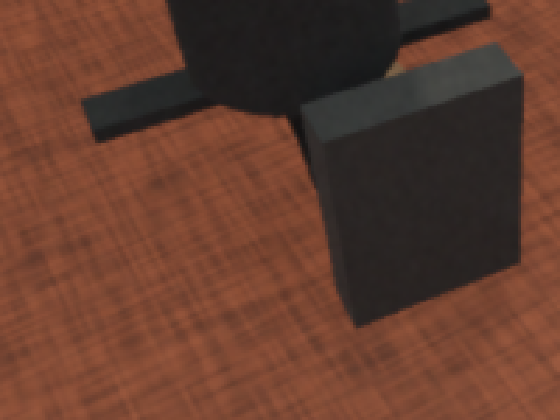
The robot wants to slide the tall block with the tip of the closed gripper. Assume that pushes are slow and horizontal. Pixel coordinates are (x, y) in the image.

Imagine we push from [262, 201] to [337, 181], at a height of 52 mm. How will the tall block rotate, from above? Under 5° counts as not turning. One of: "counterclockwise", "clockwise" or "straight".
straight
